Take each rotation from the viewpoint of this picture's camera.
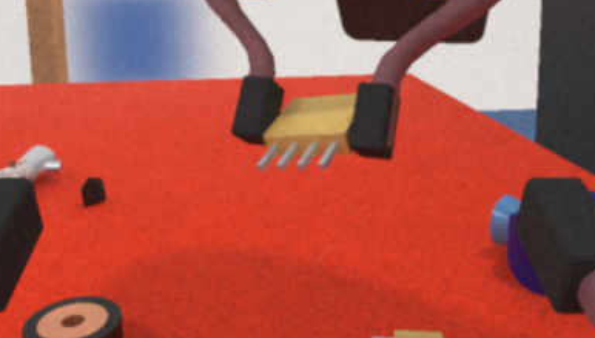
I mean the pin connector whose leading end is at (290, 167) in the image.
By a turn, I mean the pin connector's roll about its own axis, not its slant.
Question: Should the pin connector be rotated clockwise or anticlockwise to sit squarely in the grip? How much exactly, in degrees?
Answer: Clockwise, 9 degrees
